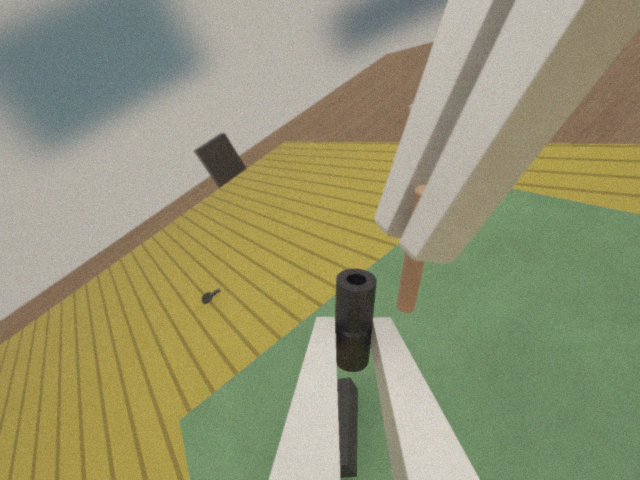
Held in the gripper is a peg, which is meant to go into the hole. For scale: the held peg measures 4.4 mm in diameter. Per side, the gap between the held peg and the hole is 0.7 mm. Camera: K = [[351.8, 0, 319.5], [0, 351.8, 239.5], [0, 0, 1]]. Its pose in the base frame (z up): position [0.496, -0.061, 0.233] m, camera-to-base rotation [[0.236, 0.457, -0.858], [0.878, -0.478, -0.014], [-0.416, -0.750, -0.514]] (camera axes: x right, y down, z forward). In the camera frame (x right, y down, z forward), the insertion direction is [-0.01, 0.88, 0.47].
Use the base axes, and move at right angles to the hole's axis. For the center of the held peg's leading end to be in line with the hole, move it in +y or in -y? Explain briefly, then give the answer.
Move right ≈ -13.3 mm, along [0.43, 0.81, -0.39]
Move away from the camera ≈ 11.6 mm, along [-0.90, 0.39, -0.19]
y: -13.3 × 0.81 + 11.6 × 0.39 = -6.2 mm
Answer: -y

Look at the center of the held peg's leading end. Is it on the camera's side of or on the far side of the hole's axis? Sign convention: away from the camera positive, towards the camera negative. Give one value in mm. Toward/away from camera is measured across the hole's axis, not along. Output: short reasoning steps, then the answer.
Tip at (405, 307), hole at (356, 279)
Gap along the axis ≈ 1.5 mm
Pushed straight in, it lands at (404, 311)
Its miss has a component of 26.1 px towards the camera
Scale that way ≈ 2.25 px/mm
Offset = 26.1 / 2.25 = 11.6 mm
Answer: -11.6

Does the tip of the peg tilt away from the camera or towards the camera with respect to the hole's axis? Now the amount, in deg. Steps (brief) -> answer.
If it were straight, the peg would be seen about 53° from end-on
It's seen about 45° from end-on
Its back end leans 53 - 45 = 8° towards the camera, so its tip points away from the camera
Answer: 8° away

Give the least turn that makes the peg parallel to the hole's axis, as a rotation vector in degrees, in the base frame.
[-3, -7, 3]

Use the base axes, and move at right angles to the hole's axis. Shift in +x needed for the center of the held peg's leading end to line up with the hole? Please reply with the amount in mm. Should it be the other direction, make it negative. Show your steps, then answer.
Move right ≈ -13.3 mm, along [0.43, 0.81, -0.39]
Move away from the camera ≈ 11.6 mm, along [-0.90, 0.39, -0.19]
x: -13.3 × 0.43 + 11.6 × -0.9 = -16.2 mm
Answer: -16.2

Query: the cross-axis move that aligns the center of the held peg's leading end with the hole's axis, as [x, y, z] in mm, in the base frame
[-16.2, -6.3, 3.0]
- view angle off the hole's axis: 56°
